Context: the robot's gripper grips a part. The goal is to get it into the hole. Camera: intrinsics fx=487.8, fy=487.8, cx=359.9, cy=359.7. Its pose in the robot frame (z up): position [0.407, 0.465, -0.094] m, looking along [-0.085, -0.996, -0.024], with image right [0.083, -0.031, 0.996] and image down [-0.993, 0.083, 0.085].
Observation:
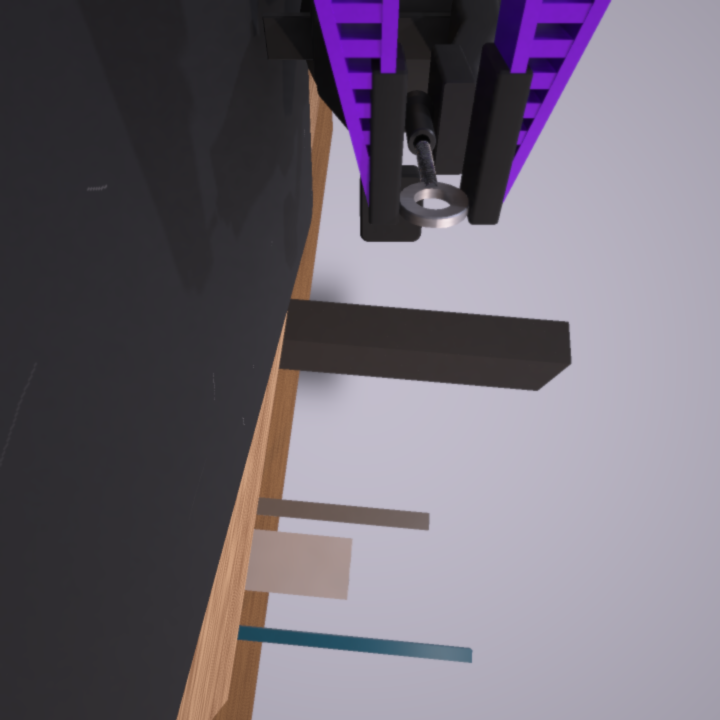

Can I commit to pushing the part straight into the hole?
Yes. It's lined up and straight, so guide it straight in.
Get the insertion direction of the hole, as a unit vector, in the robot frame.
[0.68, -0.73, -0.08]
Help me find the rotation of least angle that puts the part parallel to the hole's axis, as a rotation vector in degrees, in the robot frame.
[0, 0, 0]
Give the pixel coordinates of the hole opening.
(421, 142)
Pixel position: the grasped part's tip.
(422, 147)
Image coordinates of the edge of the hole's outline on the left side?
(413, 145)
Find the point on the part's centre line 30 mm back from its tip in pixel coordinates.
(434, 209)
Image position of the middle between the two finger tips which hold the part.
(430, 205)
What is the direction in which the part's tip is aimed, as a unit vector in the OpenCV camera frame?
[0.00, -0.75, 0.67]
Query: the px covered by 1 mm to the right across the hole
3.8
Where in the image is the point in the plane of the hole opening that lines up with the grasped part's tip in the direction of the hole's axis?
(421, 142)
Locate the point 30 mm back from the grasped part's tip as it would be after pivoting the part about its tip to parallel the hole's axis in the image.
(434, 209)
